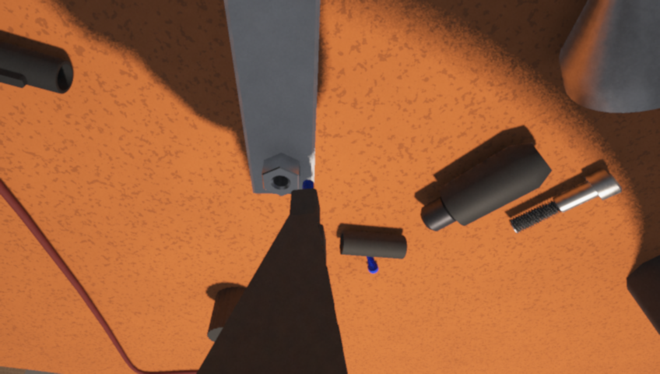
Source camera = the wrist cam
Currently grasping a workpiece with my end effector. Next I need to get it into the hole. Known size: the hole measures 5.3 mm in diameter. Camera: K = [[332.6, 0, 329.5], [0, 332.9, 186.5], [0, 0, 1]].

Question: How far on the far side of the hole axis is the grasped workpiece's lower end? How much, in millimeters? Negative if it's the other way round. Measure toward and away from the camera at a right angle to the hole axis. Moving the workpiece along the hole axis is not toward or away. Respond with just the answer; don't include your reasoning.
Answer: -1.8

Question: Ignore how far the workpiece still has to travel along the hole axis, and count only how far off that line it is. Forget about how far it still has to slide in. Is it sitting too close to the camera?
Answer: Yes
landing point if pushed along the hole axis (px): (308, 181)
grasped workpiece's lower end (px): (308, 183)
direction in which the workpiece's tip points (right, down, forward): [-0.03, -0.71, 0.71]
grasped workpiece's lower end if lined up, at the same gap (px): (280, 184)
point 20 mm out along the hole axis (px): (275, 229)
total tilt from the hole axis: 0.6 degrees
